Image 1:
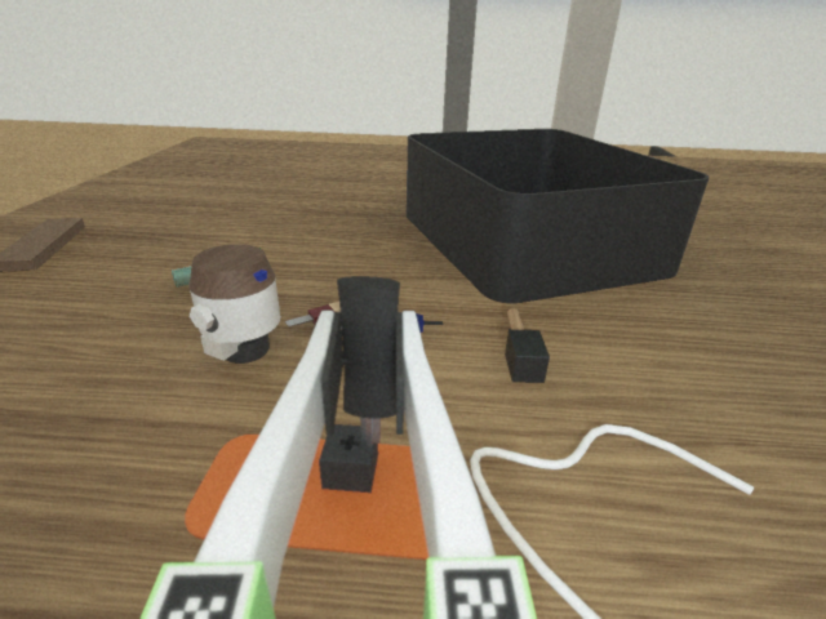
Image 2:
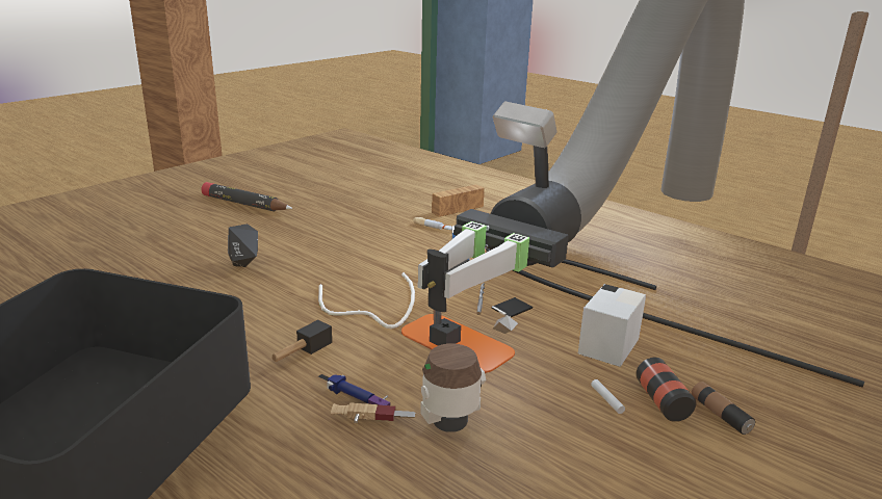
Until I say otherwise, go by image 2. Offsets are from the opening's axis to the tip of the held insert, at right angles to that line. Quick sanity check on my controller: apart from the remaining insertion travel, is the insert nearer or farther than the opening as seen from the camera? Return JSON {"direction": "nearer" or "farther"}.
{"direction": "farther"}

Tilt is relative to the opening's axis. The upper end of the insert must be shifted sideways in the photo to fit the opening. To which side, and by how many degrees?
Right, 2°

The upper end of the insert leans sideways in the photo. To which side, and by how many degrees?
Left, 2°

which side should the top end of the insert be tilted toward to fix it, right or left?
right

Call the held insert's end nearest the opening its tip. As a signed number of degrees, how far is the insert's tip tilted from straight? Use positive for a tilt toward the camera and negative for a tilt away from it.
-2°

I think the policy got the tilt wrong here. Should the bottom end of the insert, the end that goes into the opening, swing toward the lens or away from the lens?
toward

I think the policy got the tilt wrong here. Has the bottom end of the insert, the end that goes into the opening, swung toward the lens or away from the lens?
away

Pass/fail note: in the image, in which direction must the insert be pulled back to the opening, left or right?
Right

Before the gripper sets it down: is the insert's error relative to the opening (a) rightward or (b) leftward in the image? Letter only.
b
